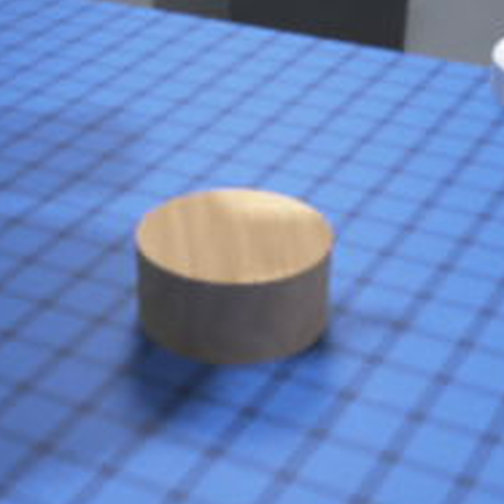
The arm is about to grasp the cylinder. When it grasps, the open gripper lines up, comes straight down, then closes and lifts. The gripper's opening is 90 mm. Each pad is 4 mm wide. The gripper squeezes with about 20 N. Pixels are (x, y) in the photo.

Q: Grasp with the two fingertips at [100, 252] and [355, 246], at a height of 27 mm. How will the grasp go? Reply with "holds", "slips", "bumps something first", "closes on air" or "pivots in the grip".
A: holds
